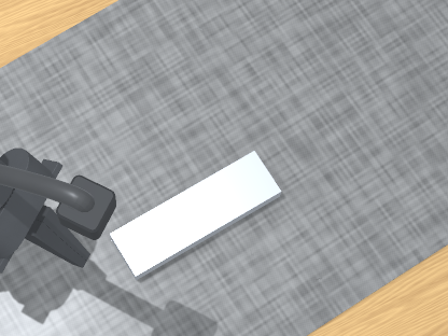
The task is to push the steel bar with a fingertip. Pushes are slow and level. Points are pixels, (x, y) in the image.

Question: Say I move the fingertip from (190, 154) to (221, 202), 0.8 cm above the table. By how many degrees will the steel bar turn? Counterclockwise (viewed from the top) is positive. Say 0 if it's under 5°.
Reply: -21
